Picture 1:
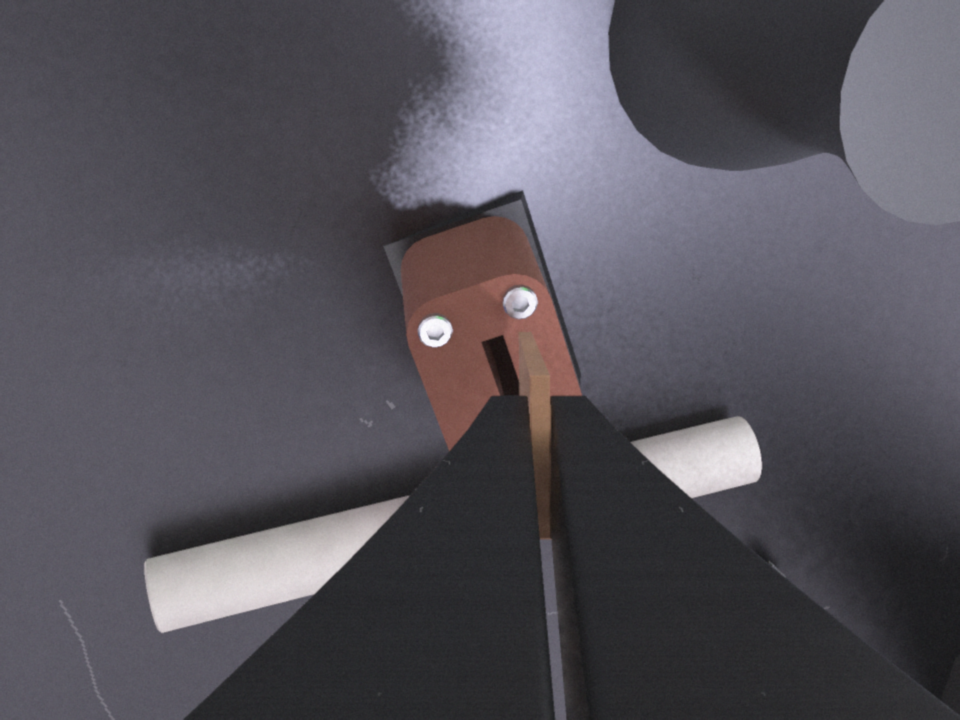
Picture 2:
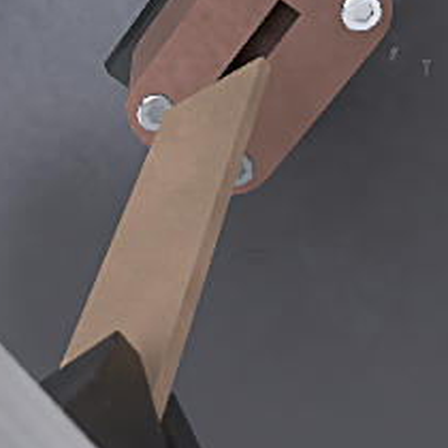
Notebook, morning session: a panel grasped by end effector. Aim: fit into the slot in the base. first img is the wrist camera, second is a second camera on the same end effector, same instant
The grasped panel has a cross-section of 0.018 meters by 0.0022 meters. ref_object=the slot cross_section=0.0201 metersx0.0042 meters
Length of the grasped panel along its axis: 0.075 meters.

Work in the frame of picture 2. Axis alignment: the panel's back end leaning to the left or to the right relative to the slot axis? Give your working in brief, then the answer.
Tip at x=217, y=88
50 mm back along its center line: x=139, y=302
If it were straight, that would be at x=235, y=198
The difference has a component of 89.5 px to the left
At about 8.58 px/mm, that's 89.5 / 8.58 = 10.4 mm
Its back end leans asin(10.4 / 50) = 12° that way, so its tip points to the right
Answer: left
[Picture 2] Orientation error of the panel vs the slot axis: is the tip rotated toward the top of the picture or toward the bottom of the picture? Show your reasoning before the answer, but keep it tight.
Tip at x=217, y=88
50 mm back along its center line: x=139, y=302
If it were straight, that would be at x=235, y=198
The difference has a component of 117.5 px toward the bottom of the picture
At about 7.94 px/mm, that's 117.5 / 7.94 = 14.8 mm
Its back end leans asin(14.8 / 50) = 17° that way, so its tip points toward the top of the picture
Answer: up
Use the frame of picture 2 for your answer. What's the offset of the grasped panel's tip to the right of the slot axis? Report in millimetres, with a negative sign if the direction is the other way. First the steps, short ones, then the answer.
Tip at x=217, y=88, slot at x=249, y=58
Gap along the axis ≈ 11.1 mm
Pushed straight in, it lands at x=214, y=71
Its miss has a component of 34.6 px to the left
Scale that way ≈ 6.37 px/mm
Offset = 34.6 / 6.37 = 5.4 mm
Answer: -5.4
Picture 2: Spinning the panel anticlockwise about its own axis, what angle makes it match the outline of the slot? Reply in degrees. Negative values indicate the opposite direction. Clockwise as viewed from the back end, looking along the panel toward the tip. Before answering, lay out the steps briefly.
Across its tip, its midline runs from x=212, y=83 to x=221, y=94
Matched to the slot, that would run from x=211, y=84 to x=223, y=93
So it's rolled about 18° clockwise
Answer: 18
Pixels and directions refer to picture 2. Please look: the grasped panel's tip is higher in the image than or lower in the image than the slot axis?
lower
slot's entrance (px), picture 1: x=508, y=385
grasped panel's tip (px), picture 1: x=525, y=383
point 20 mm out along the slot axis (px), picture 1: x=522, y=437
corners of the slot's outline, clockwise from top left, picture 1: x=481, y=341, x=503, y=334, x=534, y=426, x=513, y=433
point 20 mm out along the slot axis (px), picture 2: x=259, y=90
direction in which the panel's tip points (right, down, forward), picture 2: [0.29, -0.65, 0.71]
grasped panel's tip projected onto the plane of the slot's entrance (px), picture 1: x=517, y=357
